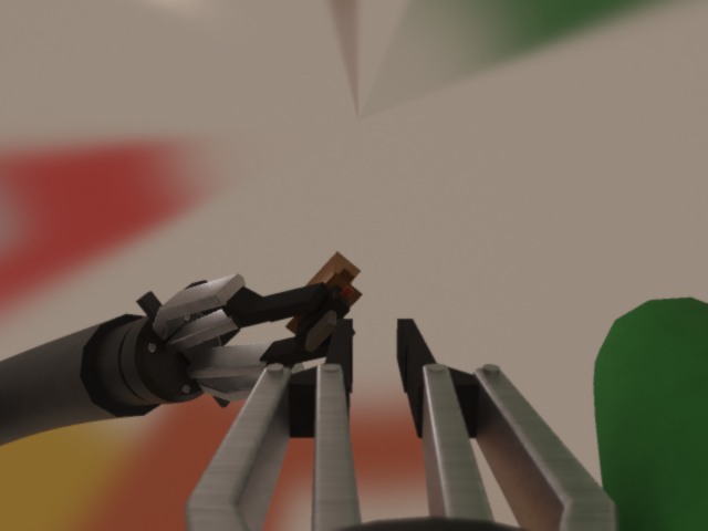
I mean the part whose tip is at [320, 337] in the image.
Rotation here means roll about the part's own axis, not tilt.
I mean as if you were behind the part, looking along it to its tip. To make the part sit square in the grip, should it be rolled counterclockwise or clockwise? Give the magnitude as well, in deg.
19° counterclockwise
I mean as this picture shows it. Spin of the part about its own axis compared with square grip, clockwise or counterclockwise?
Counterclockwise
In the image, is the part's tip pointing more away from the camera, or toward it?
Toward
